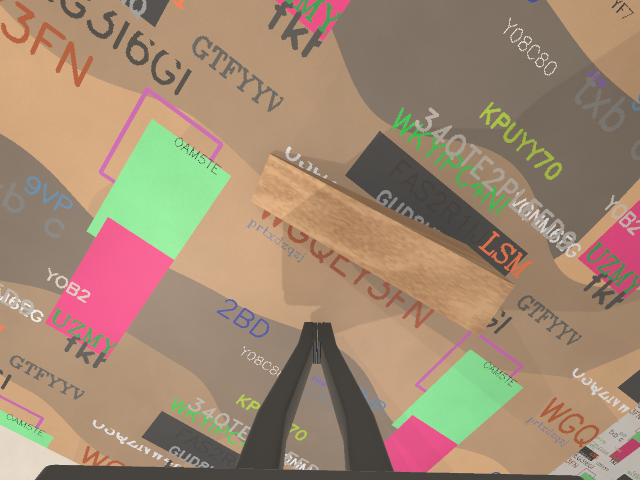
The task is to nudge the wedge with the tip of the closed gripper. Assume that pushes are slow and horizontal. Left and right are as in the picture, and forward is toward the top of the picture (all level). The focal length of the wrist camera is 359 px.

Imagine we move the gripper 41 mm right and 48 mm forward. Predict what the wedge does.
It slides, and turns counterclockwise by about 25° (seen from above).

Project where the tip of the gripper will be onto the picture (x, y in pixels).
(408, 240)
